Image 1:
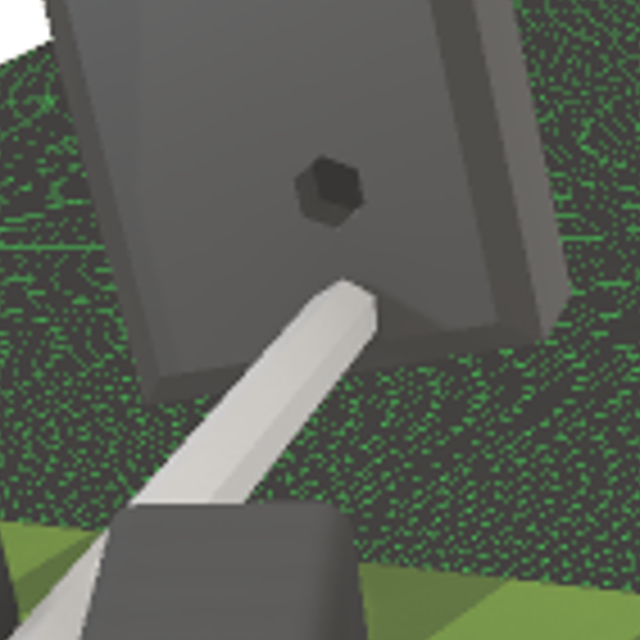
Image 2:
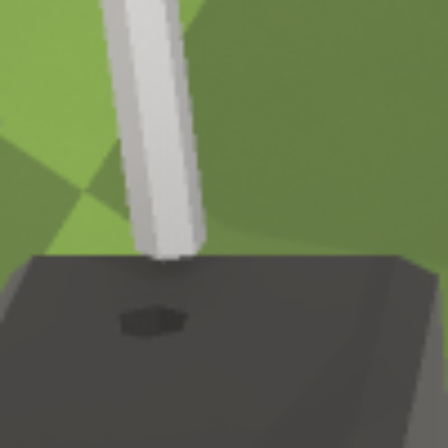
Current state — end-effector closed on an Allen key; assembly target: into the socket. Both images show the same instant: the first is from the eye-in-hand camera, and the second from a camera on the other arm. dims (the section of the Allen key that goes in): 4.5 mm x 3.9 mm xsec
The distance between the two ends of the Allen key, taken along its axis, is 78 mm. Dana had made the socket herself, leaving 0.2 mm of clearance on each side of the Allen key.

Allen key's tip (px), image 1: [346, 312]
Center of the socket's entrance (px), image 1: [329, 192]
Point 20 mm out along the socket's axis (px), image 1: [256, 263]
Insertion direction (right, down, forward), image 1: [0.07, -0.31, 0.95]
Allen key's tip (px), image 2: [171, 249]
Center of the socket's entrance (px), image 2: [150, 321]
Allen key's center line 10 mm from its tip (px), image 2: [150, 88]
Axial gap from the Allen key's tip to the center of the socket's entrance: 1 mm
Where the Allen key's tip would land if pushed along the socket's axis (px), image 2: [174, 271]
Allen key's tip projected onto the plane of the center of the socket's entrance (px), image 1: [351, 306]
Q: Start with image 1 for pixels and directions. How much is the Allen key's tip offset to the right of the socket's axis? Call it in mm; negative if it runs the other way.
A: +1
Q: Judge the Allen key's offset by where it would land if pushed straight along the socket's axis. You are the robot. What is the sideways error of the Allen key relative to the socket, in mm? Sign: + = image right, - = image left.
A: +1 mm
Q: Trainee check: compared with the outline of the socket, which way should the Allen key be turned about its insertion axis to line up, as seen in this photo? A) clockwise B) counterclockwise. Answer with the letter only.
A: B
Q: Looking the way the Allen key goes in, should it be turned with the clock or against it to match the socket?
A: Against it
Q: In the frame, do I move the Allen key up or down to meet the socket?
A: up
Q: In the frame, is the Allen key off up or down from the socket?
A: down
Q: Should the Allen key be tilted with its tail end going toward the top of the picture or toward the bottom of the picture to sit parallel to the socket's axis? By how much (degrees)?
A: 0°
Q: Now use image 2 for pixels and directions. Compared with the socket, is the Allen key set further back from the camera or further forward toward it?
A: Further back
